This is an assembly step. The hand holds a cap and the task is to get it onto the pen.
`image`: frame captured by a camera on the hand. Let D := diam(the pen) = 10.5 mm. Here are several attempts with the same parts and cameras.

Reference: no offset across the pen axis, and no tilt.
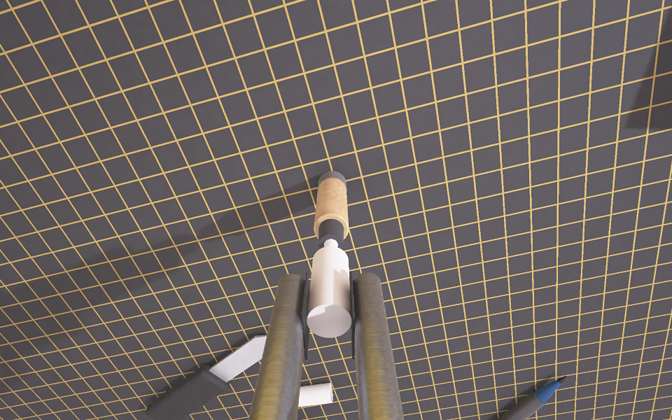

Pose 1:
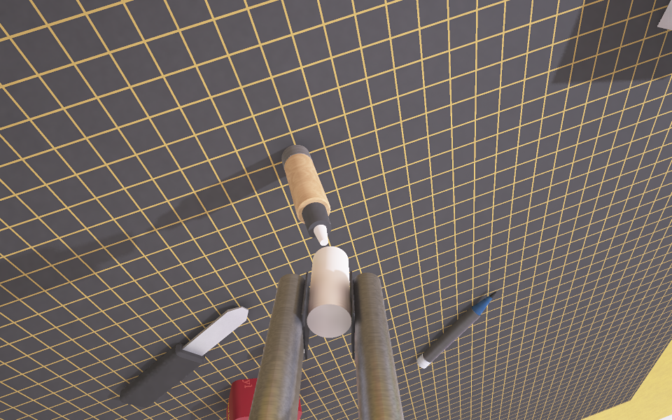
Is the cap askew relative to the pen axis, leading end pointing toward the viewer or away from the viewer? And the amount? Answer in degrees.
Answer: 13.4° away

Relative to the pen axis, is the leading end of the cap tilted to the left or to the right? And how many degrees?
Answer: 11.2° right

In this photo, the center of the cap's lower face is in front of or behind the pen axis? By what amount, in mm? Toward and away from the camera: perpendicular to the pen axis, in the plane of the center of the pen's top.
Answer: 0.1 mm behind
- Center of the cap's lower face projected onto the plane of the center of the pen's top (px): (324, 242)
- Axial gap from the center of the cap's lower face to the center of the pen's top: 10.0 mm

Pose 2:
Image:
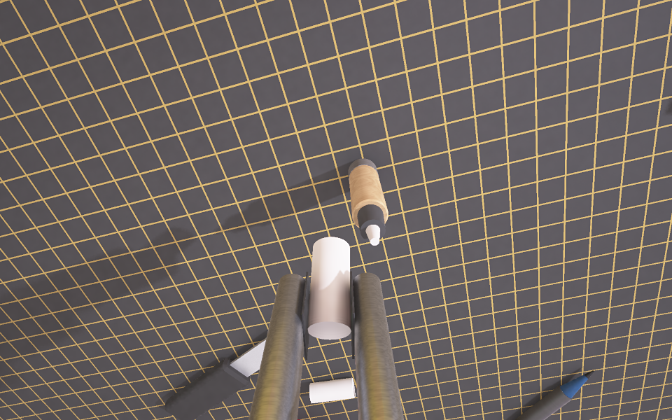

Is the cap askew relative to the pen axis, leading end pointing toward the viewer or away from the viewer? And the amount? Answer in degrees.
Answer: 21.4° toward

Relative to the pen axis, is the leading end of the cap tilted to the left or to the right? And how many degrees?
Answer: 2.6° right
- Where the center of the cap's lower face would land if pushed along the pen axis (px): (331, 243)
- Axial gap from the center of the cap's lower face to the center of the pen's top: 2.4 mm

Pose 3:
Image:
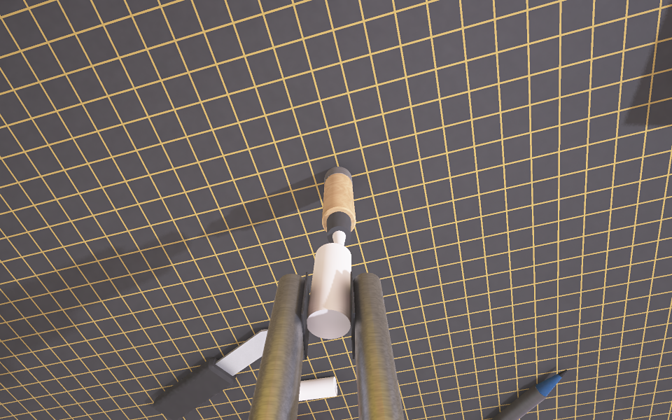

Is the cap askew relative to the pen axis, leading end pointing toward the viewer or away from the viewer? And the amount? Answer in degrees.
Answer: 6.5° toward

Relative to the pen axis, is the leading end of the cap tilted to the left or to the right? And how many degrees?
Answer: 2.5° right

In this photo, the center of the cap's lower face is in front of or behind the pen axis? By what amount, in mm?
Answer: 1.3 mm in front
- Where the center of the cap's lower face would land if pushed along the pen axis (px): (333, 244)
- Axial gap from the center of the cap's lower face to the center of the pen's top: 8.3 mm

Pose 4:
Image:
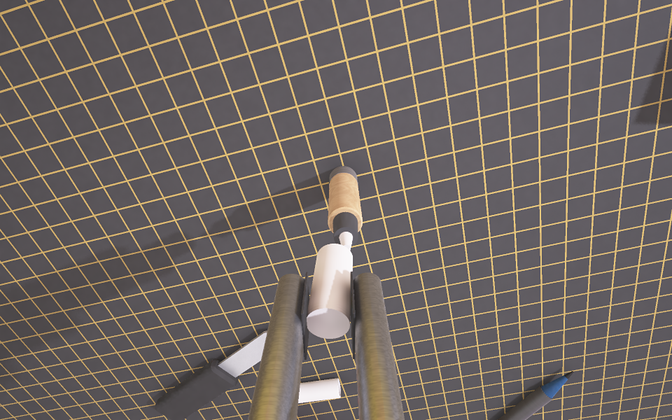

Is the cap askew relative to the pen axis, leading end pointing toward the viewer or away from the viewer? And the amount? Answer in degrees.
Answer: 4.9° toward

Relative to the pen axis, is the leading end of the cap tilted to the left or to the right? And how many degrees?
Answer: 3.9° right

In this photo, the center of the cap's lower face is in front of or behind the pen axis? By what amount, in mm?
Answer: 0.2 mm behind
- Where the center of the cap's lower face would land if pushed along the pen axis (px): (334, 249)
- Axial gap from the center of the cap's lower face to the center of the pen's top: 5.5 mm

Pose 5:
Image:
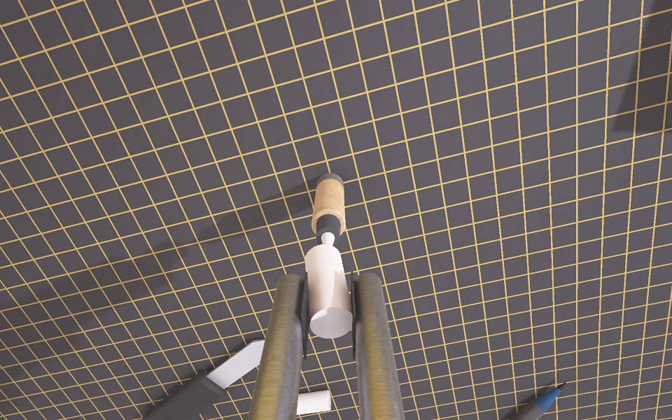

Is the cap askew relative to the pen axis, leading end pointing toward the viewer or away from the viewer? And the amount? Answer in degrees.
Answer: 6.5° toward

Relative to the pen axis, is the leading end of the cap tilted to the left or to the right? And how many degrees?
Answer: 7.2° left

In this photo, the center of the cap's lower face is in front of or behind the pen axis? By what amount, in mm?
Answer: 0.0 mm
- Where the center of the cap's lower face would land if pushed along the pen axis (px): (323, 247)
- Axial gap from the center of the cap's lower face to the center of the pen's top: 7.8 mm

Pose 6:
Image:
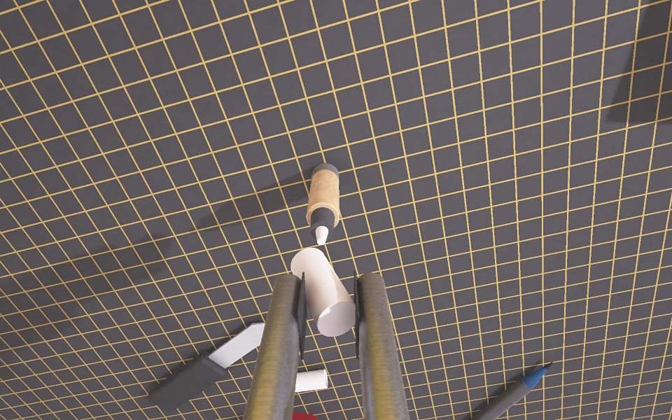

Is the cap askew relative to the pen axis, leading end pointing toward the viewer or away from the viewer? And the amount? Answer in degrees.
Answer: 2.7° away

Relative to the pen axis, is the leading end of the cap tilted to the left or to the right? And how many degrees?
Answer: 20.7° left

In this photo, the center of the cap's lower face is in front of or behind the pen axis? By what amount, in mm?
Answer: 0.6 mm behind
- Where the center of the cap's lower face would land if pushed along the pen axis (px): (310, 242)
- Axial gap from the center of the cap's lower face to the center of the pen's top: 13.7 mm

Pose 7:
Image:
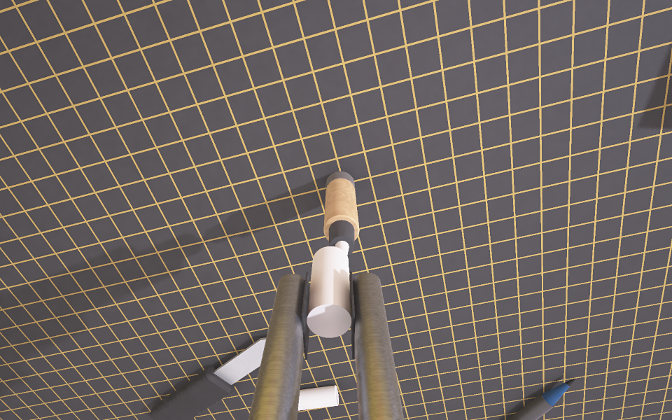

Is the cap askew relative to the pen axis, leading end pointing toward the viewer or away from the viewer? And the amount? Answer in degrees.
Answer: 0.0°

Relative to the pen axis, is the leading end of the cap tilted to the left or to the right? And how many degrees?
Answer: 0.0°

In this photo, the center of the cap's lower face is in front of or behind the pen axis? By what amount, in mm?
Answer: 0.9 mm behind
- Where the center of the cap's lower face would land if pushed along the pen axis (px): (330, 260)
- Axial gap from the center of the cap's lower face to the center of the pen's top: 0.1 mm
